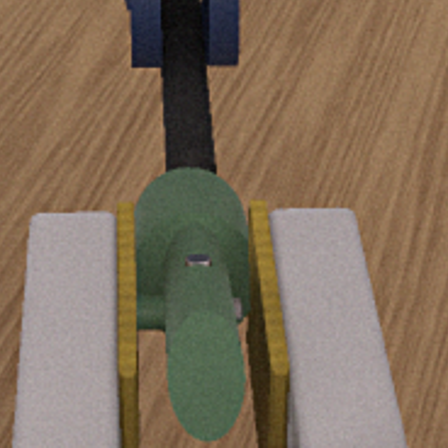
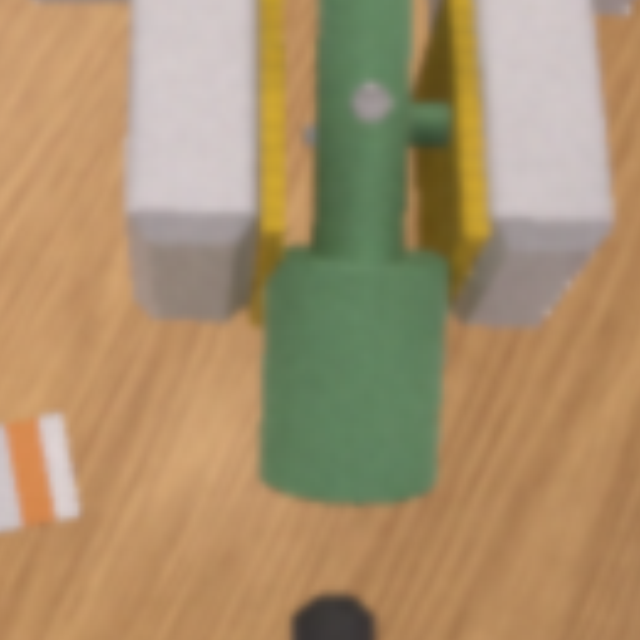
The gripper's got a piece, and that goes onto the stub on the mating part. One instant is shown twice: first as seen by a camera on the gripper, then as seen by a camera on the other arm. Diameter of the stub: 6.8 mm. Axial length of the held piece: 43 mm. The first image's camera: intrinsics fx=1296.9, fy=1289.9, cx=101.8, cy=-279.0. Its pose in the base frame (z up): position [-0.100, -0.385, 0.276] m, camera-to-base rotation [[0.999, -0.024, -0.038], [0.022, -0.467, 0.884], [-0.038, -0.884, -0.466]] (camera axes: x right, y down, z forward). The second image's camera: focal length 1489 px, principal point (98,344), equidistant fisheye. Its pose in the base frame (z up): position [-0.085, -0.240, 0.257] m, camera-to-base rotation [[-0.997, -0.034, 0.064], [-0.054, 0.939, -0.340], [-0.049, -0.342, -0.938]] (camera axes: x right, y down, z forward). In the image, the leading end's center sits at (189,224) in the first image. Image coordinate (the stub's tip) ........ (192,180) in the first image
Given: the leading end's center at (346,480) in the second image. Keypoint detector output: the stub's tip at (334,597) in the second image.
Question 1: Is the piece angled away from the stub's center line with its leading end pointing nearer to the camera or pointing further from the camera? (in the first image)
Further
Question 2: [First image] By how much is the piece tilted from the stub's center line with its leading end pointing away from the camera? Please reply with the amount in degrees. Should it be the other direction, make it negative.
29
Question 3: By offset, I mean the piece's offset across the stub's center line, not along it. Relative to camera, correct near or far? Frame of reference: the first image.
Far
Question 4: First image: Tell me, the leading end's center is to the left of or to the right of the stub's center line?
Left
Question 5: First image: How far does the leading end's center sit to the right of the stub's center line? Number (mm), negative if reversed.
-0.7
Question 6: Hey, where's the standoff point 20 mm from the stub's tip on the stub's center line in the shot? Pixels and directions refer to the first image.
(201,307)
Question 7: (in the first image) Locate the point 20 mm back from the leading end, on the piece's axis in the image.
(196,283)
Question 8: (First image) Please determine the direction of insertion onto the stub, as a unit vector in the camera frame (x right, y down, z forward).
[0.01, -0.43, 0.90]
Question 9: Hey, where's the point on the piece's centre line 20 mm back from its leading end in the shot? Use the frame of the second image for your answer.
(358,227)
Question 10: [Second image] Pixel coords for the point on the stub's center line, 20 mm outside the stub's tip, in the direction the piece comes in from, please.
(333,354)
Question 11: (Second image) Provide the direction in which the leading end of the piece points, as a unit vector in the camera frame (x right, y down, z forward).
[-0.01, 0.98, 0.19]
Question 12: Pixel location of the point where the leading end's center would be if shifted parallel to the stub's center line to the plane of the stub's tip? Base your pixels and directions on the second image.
(347,593)
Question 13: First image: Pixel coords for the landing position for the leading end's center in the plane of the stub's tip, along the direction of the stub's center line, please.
(185,170)
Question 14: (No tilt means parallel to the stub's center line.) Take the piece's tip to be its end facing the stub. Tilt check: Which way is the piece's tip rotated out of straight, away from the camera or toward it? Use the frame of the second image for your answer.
The tip is rotated 29° away from the camera.
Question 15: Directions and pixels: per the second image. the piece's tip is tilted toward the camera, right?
no
